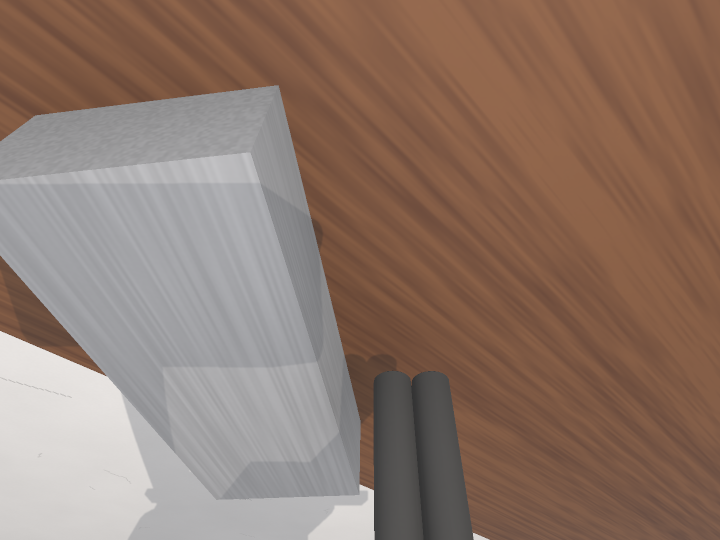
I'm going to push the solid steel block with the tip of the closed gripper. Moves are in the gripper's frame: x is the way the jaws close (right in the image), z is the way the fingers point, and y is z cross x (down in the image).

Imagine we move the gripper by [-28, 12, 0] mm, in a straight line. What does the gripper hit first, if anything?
The solid steel block
